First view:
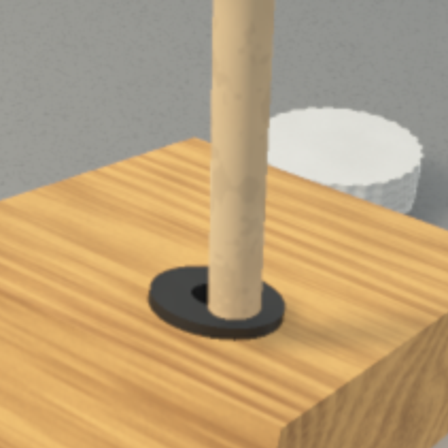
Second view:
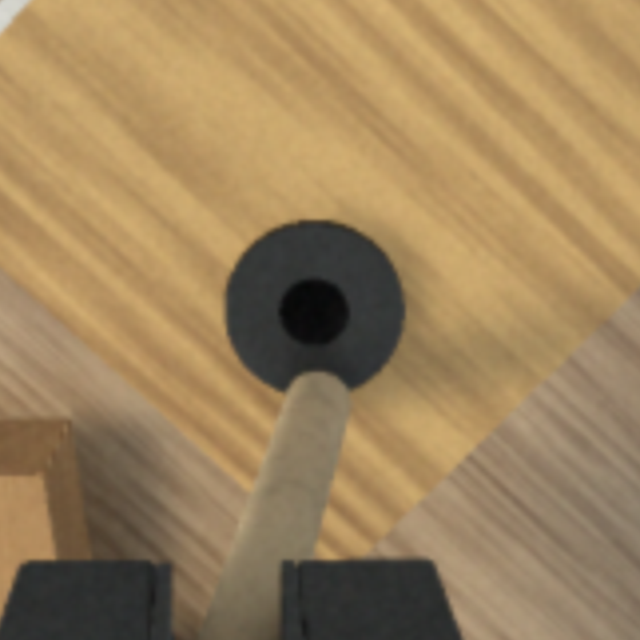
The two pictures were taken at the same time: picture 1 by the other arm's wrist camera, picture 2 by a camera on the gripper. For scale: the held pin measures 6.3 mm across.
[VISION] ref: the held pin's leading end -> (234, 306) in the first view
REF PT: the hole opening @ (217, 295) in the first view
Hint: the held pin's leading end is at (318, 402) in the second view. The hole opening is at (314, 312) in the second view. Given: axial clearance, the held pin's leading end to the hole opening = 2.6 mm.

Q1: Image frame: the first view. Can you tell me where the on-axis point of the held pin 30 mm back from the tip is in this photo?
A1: (242, 47)
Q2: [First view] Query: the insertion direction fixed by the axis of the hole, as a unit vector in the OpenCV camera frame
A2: [-0.12, 0.81, 0.58]
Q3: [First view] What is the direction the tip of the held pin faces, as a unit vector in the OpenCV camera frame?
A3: [0.02, 0.80, 0.60]
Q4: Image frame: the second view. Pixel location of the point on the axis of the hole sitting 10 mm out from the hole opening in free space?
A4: (316, 347)
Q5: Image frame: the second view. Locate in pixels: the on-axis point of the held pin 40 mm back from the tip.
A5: (254, 608)
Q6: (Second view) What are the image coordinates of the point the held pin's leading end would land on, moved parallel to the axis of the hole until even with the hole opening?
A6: (318, 393)
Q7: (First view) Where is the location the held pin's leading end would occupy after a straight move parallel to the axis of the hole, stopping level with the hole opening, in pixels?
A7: (231, 326)
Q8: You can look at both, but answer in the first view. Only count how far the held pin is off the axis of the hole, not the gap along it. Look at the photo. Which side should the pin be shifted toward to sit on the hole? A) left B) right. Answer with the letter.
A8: A
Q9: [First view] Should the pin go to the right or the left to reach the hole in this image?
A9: The left
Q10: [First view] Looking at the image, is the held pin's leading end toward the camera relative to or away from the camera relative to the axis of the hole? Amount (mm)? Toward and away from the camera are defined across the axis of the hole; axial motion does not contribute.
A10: toward, 8 mm
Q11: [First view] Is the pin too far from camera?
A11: No
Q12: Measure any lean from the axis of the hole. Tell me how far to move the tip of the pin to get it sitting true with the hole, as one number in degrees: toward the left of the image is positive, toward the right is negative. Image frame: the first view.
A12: 8°
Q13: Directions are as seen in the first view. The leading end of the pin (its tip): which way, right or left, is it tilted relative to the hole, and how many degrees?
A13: Right, 8°
